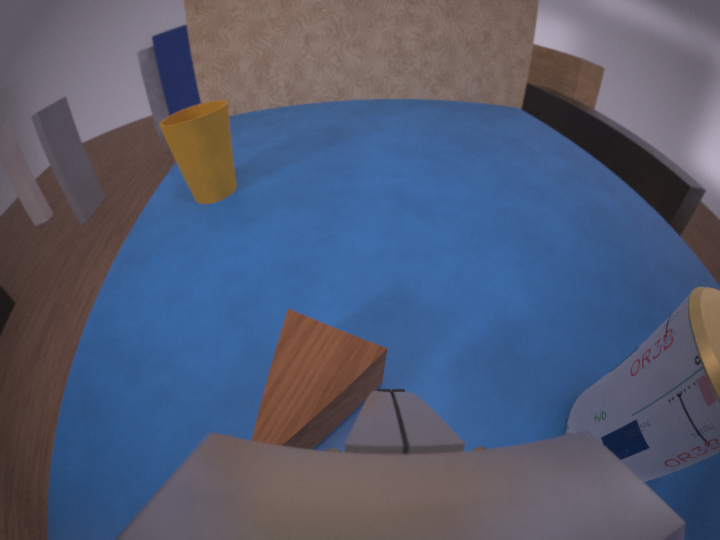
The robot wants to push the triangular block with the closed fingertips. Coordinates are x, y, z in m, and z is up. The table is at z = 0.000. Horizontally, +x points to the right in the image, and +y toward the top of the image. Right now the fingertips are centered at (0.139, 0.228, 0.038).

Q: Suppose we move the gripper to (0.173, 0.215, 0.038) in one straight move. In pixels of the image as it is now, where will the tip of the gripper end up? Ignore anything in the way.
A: (467, 424)

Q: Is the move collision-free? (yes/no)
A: yes
